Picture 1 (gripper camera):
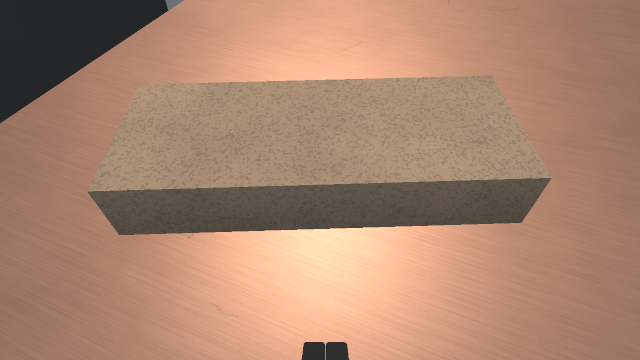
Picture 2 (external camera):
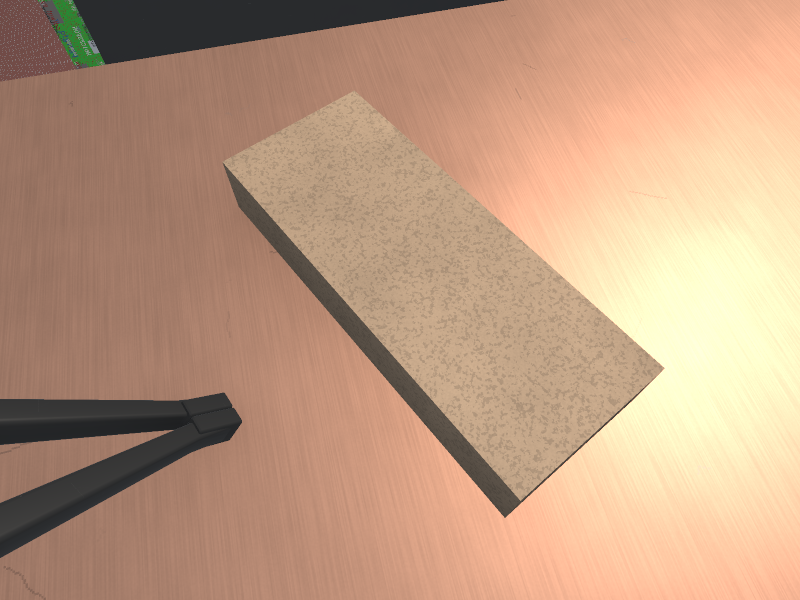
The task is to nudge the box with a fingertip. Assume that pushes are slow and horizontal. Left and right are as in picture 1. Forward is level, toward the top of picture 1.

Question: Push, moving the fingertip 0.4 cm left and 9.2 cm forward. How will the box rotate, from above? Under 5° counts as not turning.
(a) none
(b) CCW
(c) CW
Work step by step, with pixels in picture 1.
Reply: The push goes from (325, 358) to (316, 161).
In picture 1, it goes mostly up.
The center of mass is at (319, 149). Projected to the push's height, it's at (319, 159).
The push's line passes through the center of mass.
Pushing up, through the center of mass, slides it with almost no turn.
Answer: a
